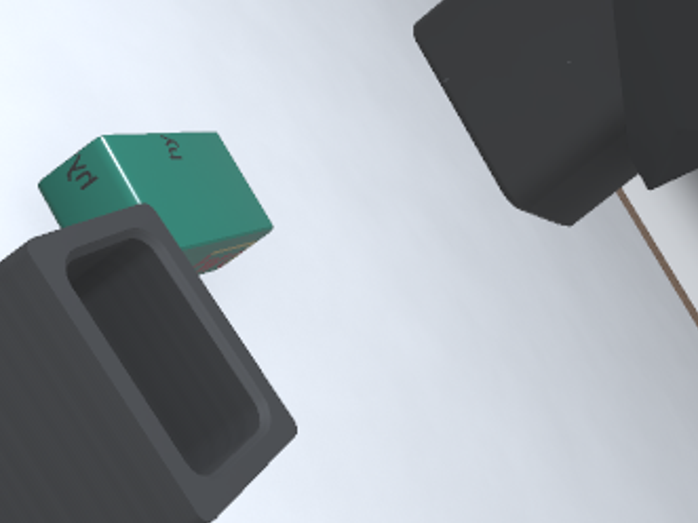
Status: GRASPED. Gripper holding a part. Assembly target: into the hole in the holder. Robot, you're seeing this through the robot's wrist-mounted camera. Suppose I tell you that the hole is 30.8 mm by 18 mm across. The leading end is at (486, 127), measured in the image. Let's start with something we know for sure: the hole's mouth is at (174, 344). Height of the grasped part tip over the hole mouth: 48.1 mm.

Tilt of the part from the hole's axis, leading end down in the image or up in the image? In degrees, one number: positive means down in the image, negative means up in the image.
3
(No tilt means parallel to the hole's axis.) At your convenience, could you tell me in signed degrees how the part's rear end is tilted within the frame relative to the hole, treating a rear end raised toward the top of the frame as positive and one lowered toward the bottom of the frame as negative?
+3°
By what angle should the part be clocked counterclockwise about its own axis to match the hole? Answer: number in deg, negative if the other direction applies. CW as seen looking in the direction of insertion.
27
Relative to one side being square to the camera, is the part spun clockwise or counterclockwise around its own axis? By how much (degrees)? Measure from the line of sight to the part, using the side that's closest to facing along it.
clockwise, 30°
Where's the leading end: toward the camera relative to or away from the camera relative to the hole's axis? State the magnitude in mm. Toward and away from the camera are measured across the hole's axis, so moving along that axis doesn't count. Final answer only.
away, 4.5 mm
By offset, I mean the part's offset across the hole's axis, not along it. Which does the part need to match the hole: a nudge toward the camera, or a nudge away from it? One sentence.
It needs a nudge toward the camera.
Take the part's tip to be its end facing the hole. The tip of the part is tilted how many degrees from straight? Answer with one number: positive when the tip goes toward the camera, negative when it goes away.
-2°
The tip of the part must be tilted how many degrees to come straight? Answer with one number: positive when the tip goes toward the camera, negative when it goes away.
+2°
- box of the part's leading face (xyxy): [408, 29, 566, 227]
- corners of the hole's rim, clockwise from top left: (62, 261), (148, 229), (273, 418), (205, 481)
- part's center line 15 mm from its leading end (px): (578, 53)
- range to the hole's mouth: 13.5 cm
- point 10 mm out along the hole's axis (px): (235, 300)
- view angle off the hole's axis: 56°
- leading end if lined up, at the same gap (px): (475, 126)
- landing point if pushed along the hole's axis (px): (196, 337)
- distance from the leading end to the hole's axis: 4.6 mm
